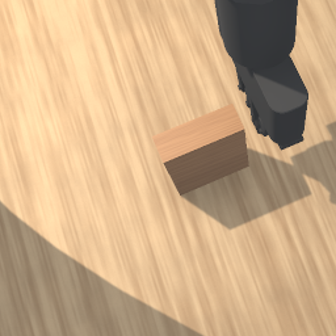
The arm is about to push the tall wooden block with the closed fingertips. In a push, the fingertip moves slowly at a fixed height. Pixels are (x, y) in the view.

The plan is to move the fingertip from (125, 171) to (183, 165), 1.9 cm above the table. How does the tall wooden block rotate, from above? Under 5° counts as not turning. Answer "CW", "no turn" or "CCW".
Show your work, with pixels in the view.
In the view, it goes mostly right.
The center of mass is at (204, 152). Projected to the push's height, it's at (207, 162).
The push's line passes through the center of mass.
Pushing right, through the center of mass, slides it with almost no turn.
Answer: no turn
